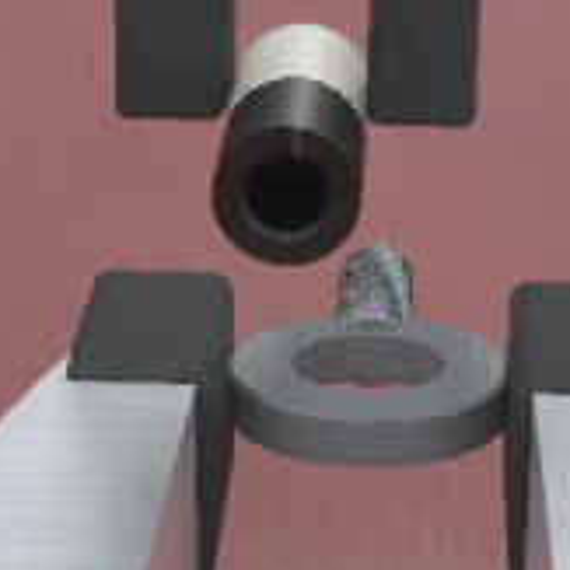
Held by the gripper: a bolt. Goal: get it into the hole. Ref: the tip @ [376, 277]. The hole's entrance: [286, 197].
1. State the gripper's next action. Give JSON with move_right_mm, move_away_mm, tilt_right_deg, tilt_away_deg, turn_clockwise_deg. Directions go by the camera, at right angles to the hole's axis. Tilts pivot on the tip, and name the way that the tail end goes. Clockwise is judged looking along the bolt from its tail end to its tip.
{"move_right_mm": -6.7, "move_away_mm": 1.0, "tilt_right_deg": 0, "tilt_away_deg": 4, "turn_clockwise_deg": 0}
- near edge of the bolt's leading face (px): [380, 242]
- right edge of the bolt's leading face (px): [412, 281]
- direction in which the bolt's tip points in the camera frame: [0.01, -0.32, 0.95]
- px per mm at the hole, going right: 14.0
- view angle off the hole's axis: 22°
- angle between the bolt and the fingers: 4°
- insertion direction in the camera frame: [0.01, -0.39, 0.92]
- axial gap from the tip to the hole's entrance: 14.7 mm
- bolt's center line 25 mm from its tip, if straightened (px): [365, 454]
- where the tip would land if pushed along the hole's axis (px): [381, 194]
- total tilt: 4°
